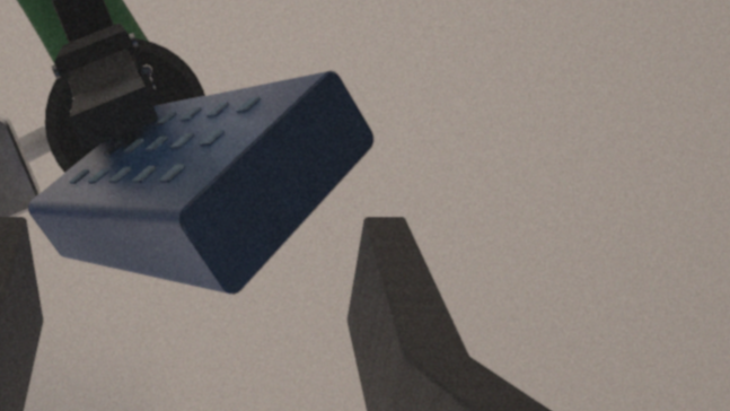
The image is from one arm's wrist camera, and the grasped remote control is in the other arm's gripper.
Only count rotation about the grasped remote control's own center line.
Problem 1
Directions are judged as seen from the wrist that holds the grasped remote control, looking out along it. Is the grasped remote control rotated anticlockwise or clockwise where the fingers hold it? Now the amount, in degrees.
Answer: Clockwise, 12.4°
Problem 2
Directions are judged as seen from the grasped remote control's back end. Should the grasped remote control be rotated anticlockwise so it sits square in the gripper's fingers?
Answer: Yes
